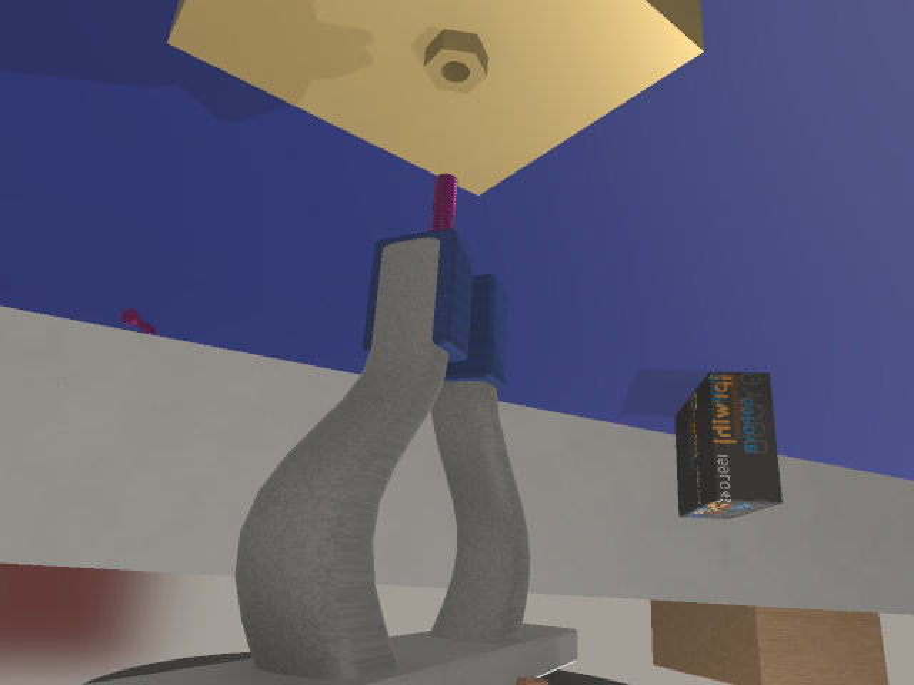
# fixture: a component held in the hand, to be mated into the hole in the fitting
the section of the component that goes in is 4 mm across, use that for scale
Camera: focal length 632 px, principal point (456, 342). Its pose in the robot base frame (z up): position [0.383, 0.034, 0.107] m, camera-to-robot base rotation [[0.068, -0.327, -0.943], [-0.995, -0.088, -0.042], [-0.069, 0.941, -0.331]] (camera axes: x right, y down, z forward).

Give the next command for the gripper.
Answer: It's lined up and straight, so slide it straight in.
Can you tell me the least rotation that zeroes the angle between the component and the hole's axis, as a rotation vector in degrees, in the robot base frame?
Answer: [0, 0, 0]
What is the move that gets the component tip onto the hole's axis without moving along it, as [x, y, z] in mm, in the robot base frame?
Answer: [0.0, 0.1, 0.0]
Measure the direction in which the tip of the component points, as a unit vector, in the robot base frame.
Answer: [0.00, 0.00, -1.00]
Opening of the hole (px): (455, 72)
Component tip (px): (446, 179)
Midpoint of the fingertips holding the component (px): (446, 267)
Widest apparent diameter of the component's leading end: 23 px
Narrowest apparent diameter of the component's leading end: 13 px
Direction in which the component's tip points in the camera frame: [0.07, -0.94, 0.33]
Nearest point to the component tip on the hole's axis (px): (446, 179)
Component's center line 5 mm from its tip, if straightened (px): (444, 204)
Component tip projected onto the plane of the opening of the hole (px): (456, 72)
